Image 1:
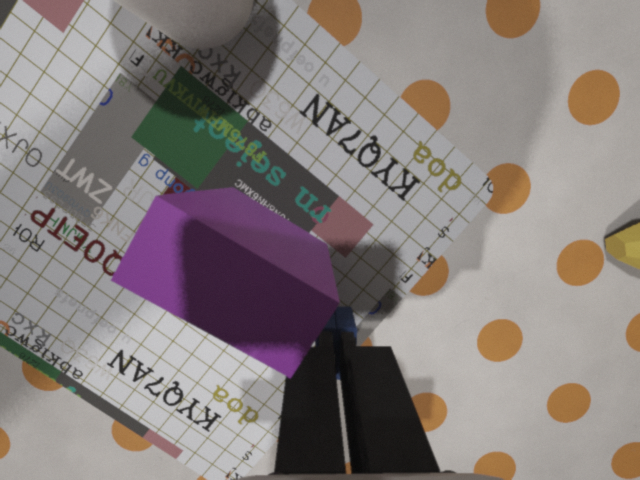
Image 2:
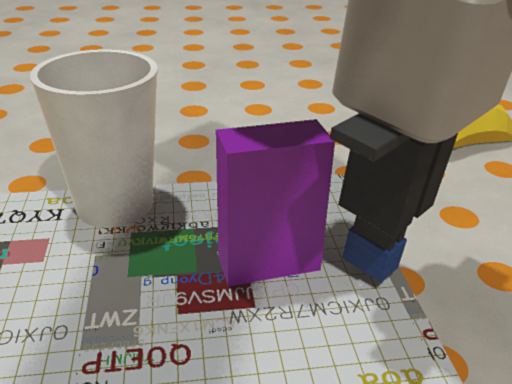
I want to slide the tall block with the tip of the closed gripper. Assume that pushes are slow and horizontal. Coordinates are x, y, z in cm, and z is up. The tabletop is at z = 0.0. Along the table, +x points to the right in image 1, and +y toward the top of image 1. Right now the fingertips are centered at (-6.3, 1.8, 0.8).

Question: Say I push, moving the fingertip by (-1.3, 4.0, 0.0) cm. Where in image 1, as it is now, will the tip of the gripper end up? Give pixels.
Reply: (305, 248)

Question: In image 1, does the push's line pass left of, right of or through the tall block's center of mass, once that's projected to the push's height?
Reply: Right of it

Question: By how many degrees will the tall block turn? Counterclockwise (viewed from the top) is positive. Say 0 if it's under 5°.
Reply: 37

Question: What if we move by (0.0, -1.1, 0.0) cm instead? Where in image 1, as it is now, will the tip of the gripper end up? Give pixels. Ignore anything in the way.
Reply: (333, 351)
